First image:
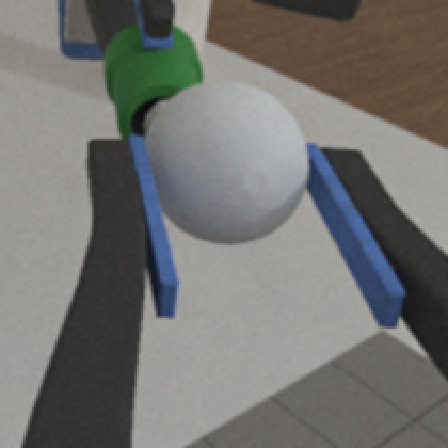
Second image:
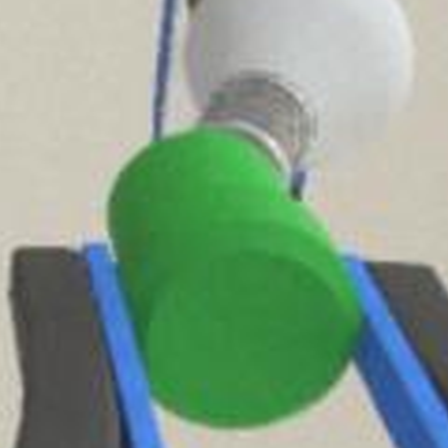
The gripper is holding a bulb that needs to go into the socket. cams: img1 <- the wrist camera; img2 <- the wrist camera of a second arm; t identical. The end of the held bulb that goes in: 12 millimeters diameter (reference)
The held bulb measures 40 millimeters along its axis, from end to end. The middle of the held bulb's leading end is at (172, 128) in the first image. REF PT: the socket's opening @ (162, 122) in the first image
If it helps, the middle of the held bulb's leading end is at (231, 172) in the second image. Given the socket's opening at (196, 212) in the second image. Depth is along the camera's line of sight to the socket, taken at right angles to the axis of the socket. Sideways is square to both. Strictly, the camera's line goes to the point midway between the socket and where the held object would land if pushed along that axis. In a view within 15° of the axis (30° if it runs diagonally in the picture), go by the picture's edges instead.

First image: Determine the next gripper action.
Swing the bulb's rear end 14.8 degrees left and 23.5 degrees farther from the camera, pivoting on its leading end. Shift the bulb 1.7 mm left and 5.1 mm farther from the camera. Then slide it straight in.
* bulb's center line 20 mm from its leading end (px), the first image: (208, 151)
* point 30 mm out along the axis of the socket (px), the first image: (182, 226)
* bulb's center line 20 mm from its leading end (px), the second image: (280, 85)
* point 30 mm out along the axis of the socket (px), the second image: (149, 95)
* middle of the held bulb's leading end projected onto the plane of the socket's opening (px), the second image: (250, 211)
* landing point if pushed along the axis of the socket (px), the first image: (166, 100)
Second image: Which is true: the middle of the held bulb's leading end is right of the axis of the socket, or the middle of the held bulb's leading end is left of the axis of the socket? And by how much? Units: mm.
4.9 mm right
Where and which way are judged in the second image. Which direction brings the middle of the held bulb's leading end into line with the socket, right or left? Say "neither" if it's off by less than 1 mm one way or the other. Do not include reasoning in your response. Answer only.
left
